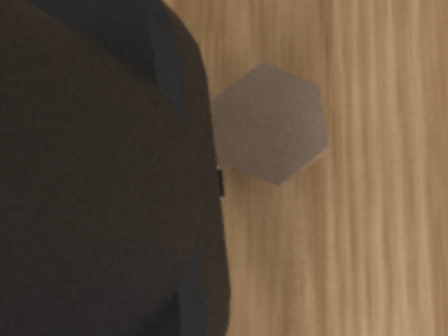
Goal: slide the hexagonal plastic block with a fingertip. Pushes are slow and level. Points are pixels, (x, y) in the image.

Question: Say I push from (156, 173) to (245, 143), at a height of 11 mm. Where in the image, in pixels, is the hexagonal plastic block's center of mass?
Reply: (275, 128)

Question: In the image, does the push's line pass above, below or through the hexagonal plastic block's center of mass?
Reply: Through it

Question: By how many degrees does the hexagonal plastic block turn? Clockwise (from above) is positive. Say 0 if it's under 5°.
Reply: 0
